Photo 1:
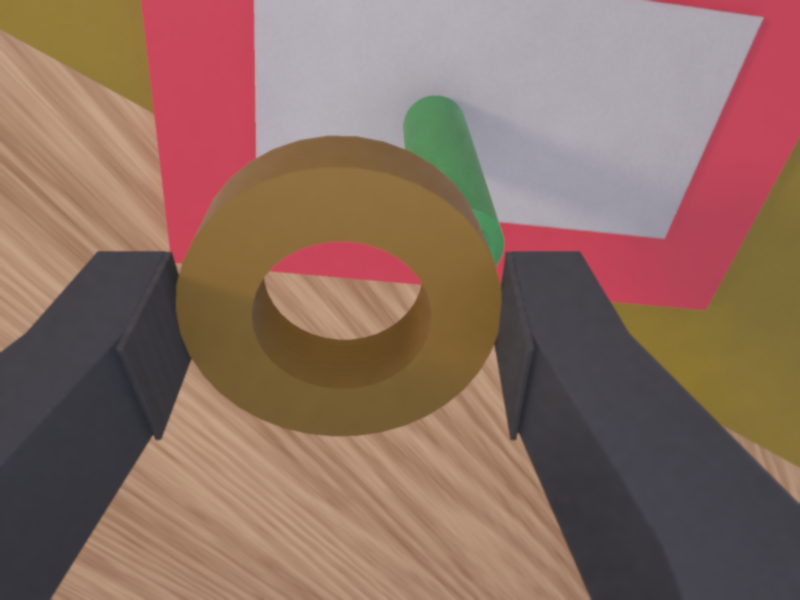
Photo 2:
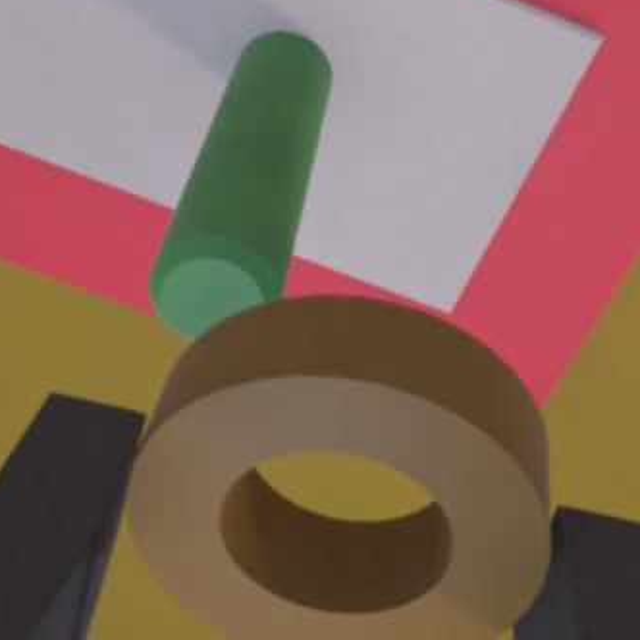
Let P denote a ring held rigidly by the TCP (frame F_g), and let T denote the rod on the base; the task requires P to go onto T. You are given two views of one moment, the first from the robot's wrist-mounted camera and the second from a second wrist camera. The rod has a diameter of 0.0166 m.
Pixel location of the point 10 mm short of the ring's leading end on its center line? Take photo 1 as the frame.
(342, 311)
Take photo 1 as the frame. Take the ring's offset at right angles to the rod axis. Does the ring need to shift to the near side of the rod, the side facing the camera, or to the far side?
far
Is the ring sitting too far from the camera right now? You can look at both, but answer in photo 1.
No
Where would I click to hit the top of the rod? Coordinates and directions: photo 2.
(211, 301)
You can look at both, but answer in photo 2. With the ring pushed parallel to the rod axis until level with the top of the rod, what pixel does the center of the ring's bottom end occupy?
(360, 370)
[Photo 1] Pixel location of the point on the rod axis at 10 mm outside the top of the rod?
(466, 286)
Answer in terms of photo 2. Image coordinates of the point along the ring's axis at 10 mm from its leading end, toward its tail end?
(338, 517)
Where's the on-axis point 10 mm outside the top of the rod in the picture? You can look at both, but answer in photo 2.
(194, 355)
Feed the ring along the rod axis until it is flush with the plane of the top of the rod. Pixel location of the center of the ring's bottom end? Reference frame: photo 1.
(347, 233)
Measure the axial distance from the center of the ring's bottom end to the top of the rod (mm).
13.0
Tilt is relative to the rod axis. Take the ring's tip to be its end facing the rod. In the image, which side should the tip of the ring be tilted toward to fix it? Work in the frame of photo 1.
Right
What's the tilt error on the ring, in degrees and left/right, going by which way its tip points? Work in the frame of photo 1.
2.2° left
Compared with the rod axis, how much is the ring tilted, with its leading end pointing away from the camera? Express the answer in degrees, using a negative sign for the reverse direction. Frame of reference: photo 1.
3.7
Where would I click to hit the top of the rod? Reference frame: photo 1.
(460, 254)
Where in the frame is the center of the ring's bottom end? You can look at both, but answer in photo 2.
(351, 445)
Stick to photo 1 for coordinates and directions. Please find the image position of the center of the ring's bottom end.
(344, 275)
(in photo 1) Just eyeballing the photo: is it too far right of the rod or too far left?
It's too far left.
